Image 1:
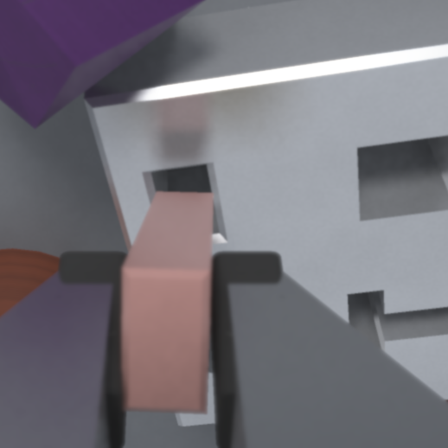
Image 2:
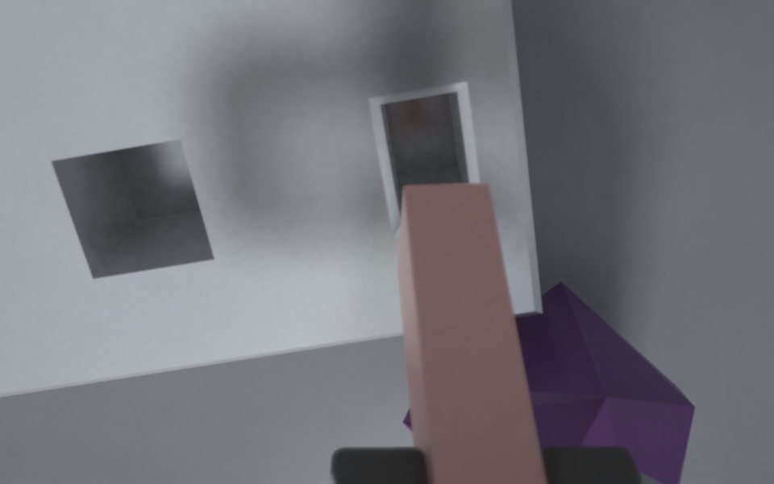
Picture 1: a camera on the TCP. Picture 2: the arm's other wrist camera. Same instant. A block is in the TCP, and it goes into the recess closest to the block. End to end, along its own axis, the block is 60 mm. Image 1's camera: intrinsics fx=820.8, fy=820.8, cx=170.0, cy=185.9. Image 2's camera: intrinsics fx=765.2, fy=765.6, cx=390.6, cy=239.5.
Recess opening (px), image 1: x=186, y=208
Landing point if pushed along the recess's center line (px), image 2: x=432, y=190
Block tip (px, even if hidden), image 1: x=184, y=239

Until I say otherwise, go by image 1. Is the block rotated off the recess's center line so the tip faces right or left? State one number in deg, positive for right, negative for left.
3

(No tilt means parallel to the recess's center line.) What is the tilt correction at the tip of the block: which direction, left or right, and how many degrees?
Left, 3°
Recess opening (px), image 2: x=428, y=163
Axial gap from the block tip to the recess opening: 14.5 mm

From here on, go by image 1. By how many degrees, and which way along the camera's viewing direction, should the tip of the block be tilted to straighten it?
30° toward the camera
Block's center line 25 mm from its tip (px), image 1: x=178, y=272

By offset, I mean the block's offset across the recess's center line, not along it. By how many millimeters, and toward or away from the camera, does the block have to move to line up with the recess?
4.5 mm away from the camera.

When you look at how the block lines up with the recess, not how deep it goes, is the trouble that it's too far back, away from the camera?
No
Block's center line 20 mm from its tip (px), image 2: x=456, y=350
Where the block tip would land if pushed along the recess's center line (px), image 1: x=183, y=192
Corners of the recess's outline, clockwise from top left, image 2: x=380, y=106, x=458, y=93, x=474, y=216, x=401, y=227
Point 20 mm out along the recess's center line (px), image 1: x=187, y=274
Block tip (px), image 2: x=439, y=224

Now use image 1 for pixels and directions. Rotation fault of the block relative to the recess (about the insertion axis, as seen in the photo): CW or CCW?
CW
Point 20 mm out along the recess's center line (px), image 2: x=438, y=208

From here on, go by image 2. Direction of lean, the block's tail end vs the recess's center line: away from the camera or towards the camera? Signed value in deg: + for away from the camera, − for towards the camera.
30

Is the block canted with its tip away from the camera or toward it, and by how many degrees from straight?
Tip toward the camera, 30°
